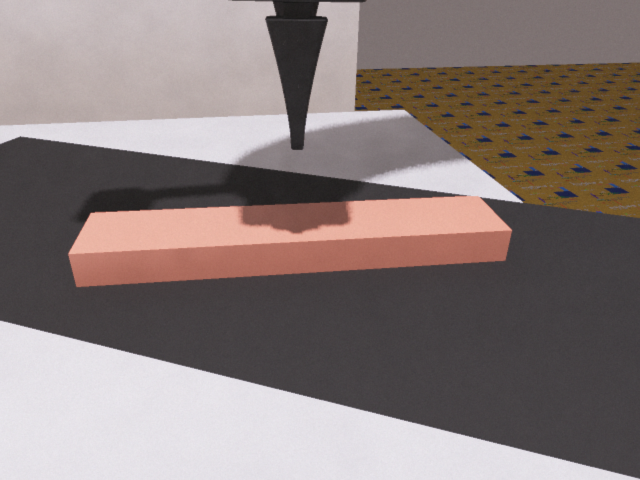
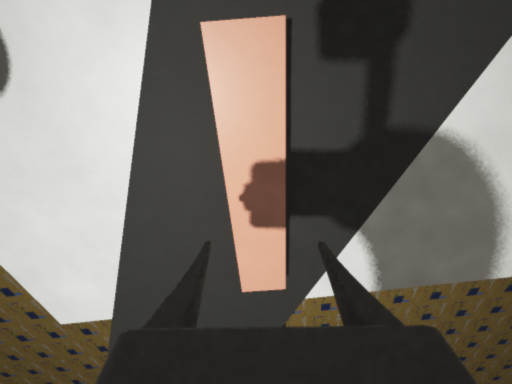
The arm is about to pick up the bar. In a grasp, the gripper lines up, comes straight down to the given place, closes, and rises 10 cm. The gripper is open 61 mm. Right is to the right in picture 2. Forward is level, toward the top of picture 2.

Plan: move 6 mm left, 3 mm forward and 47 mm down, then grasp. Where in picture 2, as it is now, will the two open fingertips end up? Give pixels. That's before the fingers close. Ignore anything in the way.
(212, 197) and (293, 197)

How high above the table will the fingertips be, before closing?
21 mm

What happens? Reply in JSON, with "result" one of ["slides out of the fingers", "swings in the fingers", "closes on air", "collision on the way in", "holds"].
{"result": "closes on air"}

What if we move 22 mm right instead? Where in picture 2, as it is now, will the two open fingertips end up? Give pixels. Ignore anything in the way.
(250, 243) and (357, 243)

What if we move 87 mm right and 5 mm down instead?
(359, 235) and (459, 235)

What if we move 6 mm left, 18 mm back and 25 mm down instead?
(210, 238) and (296, 238)

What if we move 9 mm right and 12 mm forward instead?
(226, 227) and (338, 227)

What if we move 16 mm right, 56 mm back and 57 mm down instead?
(244, 246) and (310, 246)

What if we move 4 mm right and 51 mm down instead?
(226, 197) and (305, 198)
